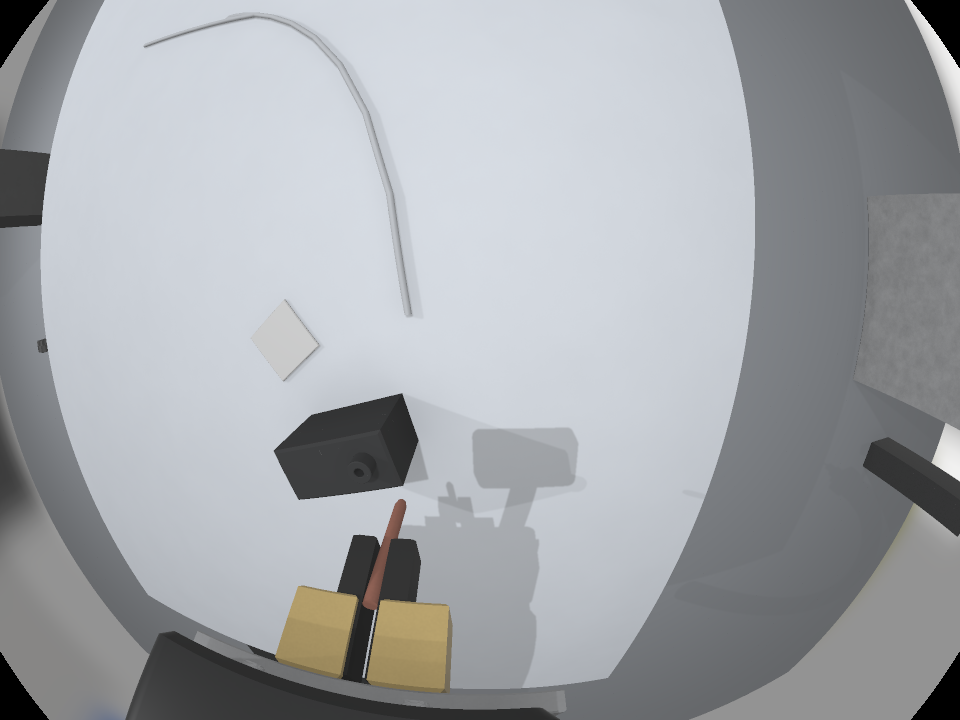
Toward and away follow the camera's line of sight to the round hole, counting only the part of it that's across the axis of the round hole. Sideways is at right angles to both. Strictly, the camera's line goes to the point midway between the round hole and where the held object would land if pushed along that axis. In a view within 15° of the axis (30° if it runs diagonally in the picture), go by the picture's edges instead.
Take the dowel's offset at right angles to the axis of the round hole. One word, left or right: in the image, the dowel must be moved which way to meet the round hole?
left
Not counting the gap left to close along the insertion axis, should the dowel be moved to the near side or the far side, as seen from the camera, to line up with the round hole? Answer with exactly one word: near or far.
far
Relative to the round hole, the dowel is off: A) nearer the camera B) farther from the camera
A
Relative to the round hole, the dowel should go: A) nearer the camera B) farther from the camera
B
